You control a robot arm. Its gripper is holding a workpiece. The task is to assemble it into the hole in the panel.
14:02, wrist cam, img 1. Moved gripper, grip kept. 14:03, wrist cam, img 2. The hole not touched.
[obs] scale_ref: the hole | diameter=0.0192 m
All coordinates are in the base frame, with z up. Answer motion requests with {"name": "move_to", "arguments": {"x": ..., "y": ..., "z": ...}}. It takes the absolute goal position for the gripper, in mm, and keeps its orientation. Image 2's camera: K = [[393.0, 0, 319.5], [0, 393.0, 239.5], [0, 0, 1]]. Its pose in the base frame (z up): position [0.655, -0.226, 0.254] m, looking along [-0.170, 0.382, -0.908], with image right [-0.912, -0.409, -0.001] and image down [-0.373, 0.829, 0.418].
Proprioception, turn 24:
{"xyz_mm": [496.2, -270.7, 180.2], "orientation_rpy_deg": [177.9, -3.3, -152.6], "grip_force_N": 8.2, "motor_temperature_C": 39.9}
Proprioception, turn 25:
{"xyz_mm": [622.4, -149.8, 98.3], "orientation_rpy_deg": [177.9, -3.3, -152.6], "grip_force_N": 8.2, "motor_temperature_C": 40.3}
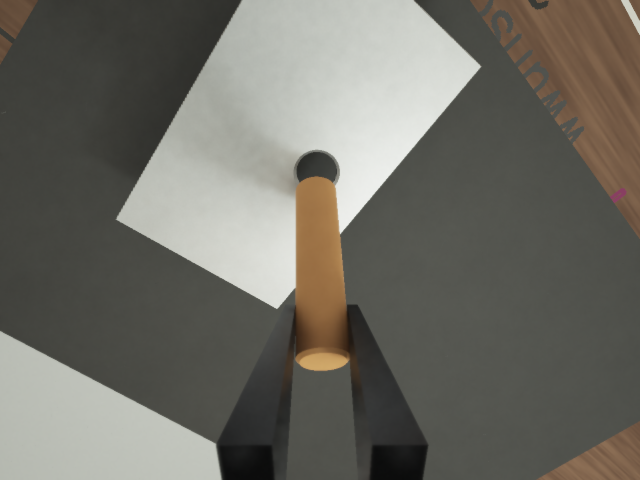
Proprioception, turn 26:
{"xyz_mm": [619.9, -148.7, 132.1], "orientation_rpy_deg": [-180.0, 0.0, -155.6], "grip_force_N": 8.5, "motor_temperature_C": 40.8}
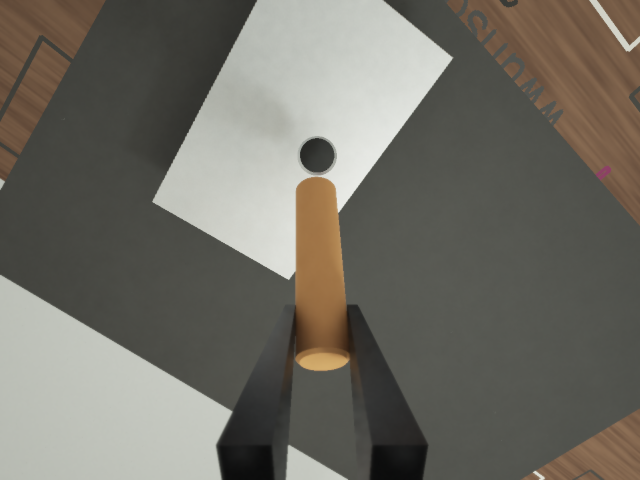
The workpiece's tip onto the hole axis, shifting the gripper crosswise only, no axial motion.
{"name": "move_to", "arguments": {"x": 622.5, "y": -155.2, "z": 132.1}}

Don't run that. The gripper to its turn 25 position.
{"name": "move_to", "arguments": {"x": 622.4, "y": -149.8, "z": 98.3}}

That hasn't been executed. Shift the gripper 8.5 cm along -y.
{"name": "move_to", "arguments": {"x": 619.9, "y": -233.7, "z": 132.1}}
